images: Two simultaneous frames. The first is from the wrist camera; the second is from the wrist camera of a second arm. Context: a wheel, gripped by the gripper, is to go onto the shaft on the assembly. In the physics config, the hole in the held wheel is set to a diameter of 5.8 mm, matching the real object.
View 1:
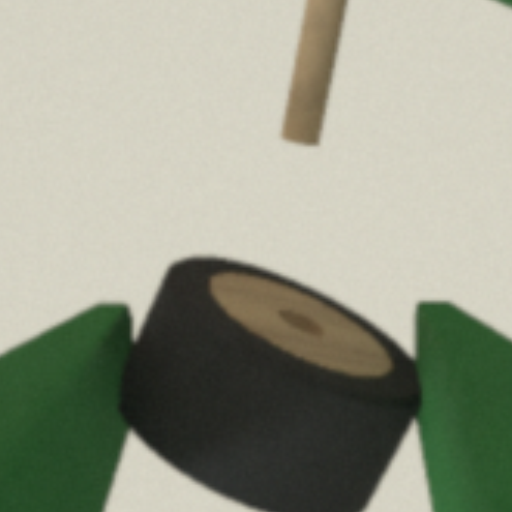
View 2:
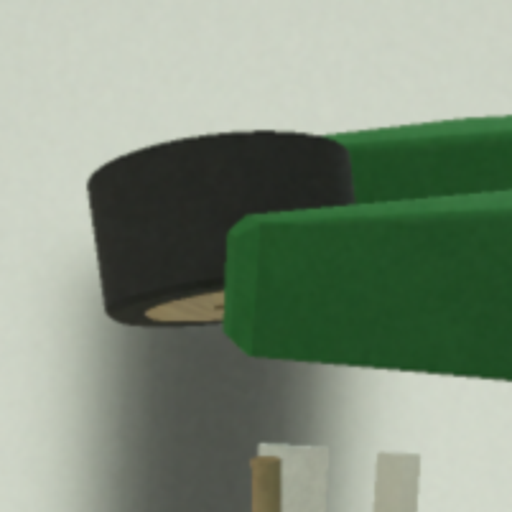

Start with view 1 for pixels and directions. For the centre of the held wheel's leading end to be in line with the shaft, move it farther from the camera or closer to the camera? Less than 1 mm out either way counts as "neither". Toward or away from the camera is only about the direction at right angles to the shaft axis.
Closer
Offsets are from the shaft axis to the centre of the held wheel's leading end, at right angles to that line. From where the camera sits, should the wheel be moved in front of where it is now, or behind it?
in front
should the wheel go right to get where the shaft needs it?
no
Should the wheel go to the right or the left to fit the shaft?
It should go to the left.
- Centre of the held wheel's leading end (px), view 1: [301, 322]
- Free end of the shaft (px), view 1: [299, 141]
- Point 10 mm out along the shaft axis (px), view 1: [281, 233]
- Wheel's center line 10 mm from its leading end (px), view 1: [264, 397]
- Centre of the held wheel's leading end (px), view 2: [236, 305]
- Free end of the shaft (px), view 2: [266, 459]
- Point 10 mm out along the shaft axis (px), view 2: [264, 386]
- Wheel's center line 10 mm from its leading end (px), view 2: [225, 223]
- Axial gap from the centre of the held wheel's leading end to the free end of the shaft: 21.1 mm
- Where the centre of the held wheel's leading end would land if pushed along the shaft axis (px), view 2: [241, 469]
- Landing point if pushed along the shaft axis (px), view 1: [339, 139]
